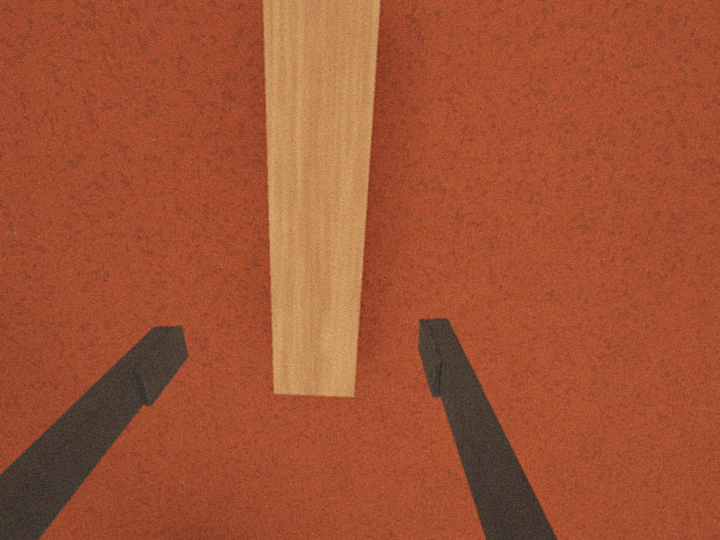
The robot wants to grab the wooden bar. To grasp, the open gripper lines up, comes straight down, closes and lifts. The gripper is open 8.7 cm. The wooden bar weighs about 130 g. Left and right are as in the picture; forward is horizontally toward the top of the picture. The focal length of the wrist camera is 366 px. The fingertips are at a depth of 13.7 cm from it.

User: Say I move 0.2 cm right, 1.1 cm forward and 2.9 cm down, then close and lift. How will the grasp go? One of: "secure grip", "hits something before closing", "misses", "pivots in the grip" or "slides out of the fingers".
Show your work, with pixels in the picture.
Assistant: Open fingertips: (215, 283) and (413, 277)
Their height above the table: 3.6 cm
Way in: clear.
Between the pads: nothing. They close 0.8 cm short of it.
Answer: misses

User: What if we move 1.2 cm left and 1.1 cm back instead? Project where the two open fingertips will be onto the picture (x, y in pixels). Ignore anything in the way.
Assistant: (160, 365) and (386, 358)

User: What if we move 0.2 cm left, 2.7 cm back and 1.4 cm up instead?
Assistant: (175, 424) and (414, 417)

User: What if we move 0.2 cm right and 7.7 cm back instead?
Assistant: (219, 488) and (413, 483)

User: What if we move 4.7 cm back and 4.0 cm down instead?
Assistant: (234, 378) and (401, 373)
